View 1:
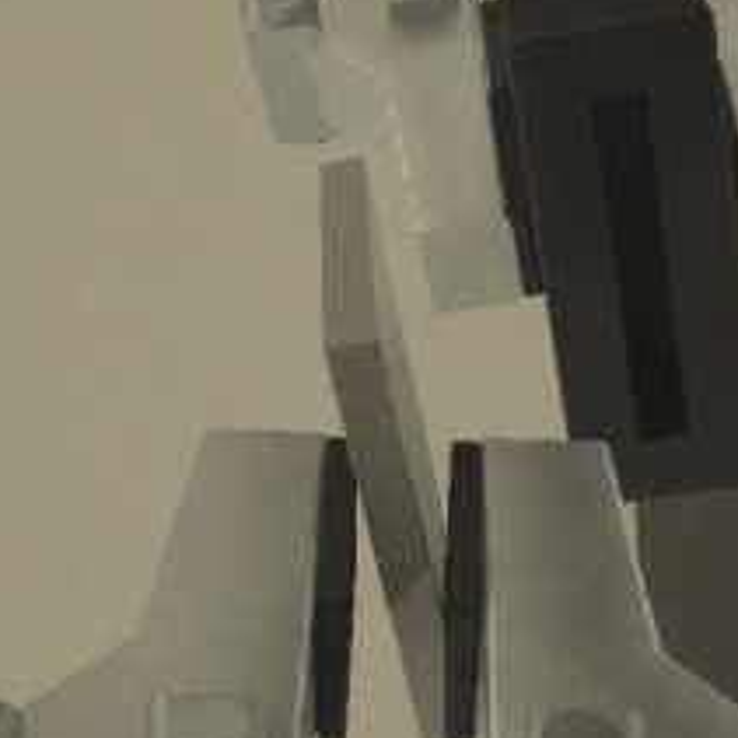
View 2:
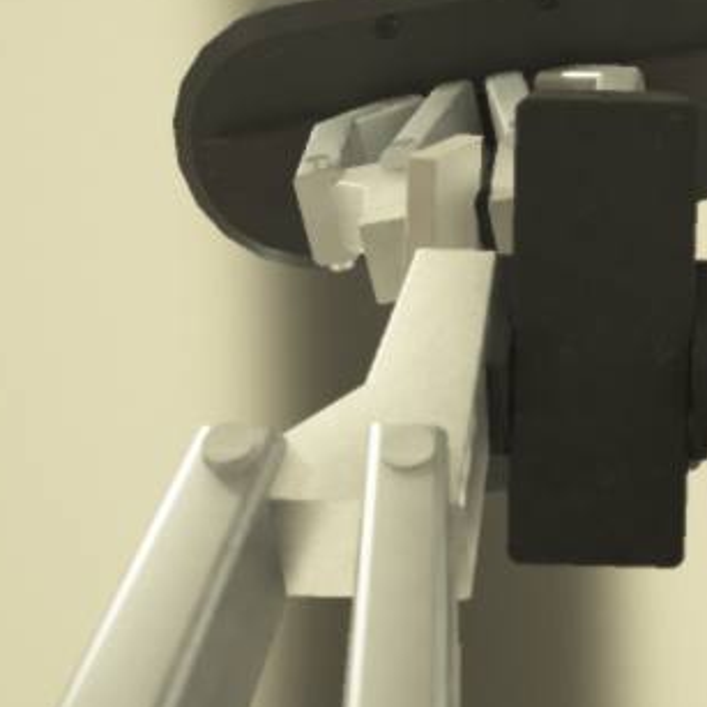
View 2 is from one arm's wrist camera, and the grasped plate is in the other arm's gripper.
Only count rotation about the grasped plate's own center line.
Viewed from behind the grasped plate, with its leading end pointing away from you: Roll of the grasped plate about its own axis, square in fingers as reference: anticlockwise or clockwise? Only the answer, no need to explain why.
Anticlockwise

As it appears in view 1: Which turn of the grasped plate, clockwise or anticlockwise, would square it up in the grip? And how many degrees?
Clockwise, 13°

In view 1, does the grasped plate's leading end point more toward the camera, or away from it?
Away
